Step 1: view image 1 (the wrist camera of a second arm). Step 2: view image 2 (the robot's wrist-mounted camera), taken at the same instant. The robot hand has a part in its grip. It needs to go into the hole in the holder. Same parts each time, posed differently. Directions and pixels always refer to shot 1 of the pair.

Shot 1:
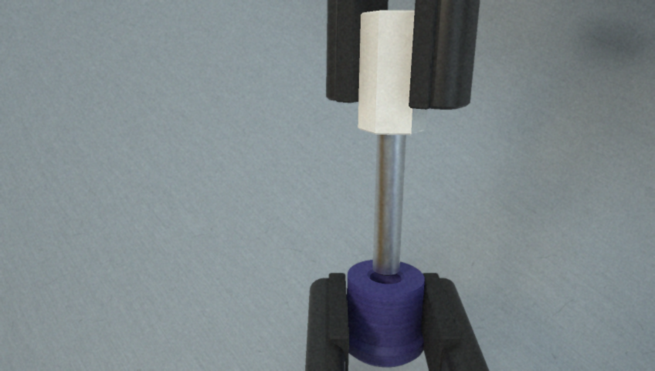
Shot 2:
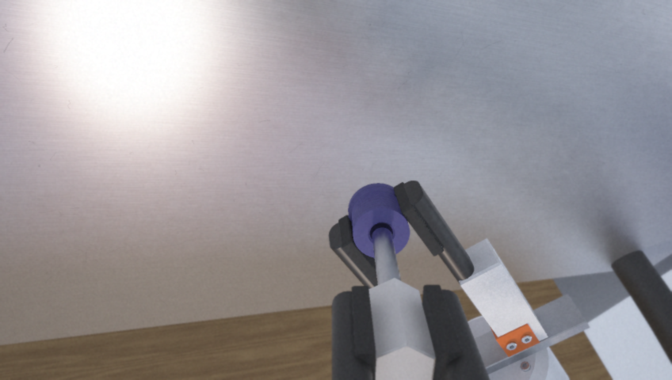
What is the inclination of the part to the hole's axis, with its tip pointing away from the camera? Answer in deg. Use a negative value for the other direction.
+0.2
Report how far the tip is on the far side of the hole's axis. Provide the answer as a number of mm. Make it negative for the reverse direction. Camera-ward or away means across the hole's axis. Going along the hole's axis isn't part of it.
0
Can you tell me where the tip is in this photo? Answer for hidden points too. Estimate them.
(385, 270)
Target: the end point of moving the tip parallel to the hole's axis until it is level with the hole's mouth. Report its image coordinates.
(385, 275)

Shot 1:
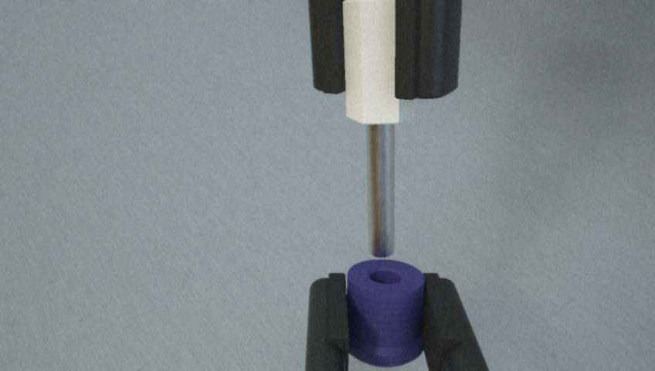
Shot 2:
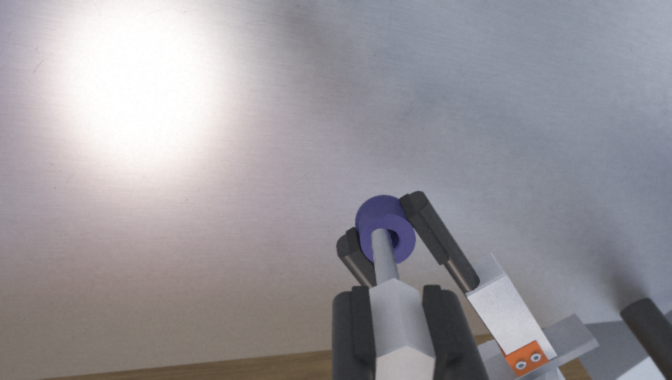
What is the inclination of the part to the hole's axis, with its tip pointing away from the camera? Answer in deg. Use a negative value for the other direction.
+6.5
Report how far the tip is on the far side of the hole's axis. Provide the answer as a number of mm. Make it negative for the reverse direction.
+5
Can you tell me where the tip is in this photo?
(381, 252)
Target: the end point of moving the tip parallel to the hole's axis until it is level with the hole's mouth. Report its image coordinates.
(380, 267)

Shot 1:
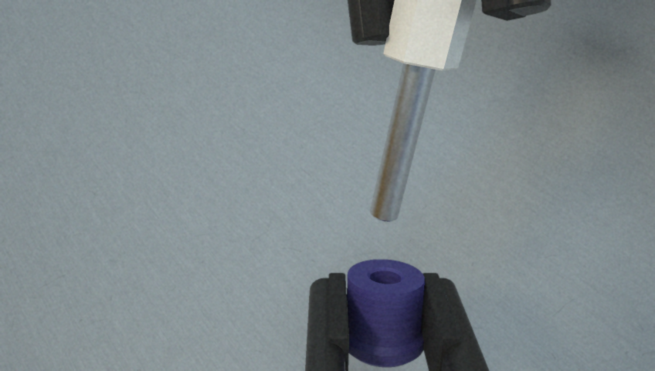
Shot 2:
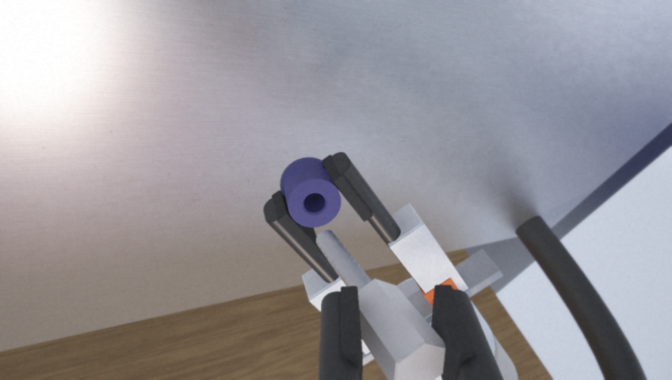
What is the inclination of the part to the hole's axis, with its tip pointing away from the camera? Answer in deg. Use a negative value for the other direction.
+5.9
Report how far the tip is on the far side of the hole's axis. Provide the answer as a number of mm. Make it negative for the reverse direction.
-5
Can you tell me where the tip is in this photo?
(383, 215)
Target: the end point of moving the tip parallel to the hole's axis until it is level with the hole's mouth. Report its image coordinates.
(380, 282)
